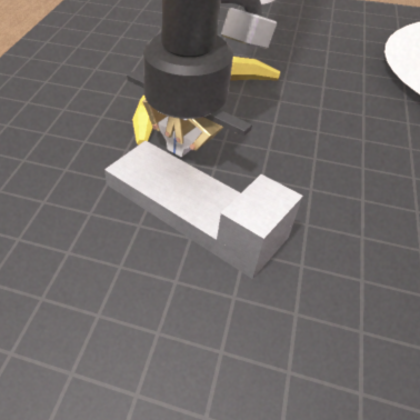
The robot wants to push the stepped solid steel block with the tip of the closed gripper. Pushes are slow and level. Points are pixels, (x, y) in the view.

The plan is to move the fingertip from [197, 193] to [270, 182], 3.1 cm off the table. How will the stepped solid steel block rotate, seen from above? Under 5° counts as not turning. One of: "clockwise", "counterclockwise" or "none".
none
